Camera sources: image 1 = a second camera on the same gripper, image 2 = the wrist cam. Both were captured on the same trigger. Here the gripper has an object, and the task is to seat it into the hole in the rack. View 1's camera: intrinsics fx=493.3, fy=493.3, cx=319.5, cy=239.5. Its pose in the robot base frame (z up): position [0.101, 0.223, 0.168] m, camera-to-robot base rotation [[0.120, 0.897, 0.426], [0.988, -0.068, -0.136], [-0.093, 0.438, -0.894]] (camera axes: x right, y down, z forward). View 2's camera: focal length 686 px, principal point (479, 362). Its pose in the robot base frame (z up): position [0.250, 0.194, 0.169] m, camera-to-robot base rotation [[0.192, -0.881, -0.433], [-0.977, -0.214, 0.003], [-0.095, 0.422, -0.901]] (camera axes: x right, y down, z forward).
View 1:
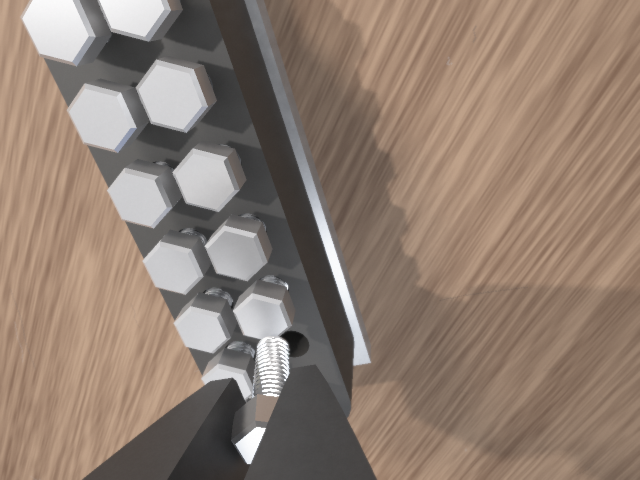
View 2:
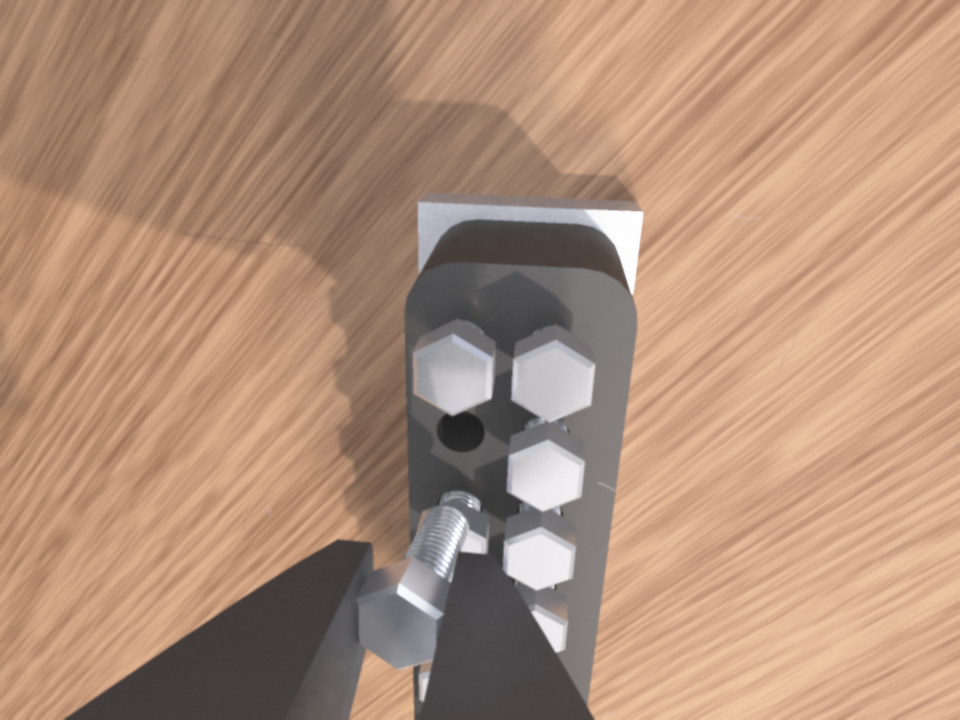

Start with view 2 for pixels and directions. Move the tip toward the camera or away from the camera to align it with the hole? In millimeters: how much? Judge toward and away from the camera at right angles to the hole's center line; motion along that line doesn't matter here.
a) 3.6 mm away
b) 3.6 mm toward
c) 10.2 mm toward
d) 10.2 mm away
c

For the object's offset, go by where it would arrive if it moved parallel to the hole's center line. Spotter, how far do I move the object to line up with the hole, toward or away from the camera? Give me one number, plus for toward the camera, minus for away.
+10.2 mm

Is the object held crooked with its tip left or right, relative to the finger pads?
Right

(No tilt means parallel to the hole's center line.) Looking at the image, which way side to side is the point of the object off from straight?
Right

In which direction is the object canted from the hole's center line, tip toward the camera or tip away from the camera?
Away

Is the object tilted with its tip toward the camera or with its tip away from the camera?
It's tilted 6° with its tip away from the camera.
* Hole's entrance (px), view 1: (292, 344)
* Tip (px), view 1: (273, 347)
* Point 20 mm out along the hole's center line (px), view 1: (280, 397)
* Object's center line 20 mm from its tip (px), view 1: (269, 415)
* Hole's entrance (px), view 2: (460, 431)
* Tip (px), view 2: (447, 525)
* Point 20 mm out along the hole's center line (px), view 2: (445, 496)
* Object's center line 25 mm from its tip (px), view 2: (402, 619)
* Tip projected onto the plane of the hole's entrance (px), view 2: (457, 477)
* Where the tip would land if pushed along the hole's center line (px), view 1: (282, 313)
